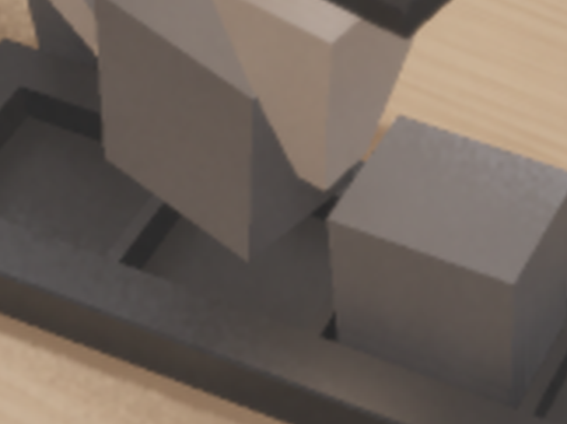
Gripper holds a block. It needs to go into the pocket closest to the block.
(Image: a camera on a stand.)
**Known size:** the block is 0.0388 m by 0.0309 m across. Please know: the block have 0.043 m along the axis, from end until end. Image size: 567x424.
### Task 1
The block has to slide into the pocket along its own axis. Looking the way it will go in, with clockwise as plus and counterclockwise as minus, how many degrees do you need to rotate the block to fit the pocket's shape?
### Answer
-14°
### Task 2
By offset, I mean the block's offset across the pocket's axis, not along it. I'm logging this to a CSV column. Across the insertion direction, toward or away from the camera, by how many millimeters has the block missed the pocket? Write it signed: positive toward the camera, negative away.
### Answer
3.8
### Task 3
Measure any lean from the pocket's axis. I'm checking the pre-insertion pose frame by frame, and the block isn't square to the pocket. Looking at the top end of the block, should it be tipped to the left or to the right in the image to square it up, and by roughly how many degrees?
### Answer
To the left, about 6°
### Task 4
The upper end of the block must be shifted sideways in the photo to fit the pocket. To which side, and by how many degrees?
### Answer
Left, 6°
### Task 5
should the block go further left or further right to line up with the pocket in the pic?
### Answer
further right
